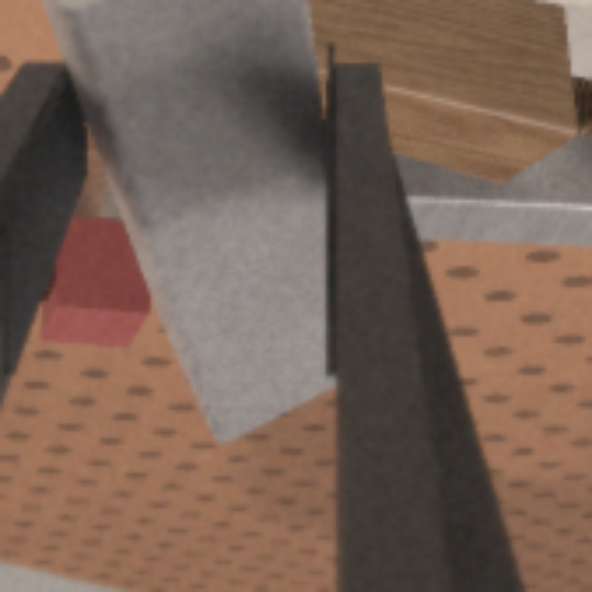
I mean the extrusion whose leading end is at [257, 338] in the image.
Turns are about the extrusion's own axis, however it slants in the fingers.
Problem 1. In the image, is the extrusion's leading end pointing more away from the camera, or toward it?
away
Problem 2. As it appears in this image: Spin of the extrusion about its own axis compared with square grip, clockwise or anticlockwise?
anticlockwise
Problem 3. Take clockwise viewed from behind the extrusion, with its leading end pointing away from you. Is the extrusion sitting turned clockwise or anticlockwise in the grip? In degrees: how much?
anticlockwise, 27°
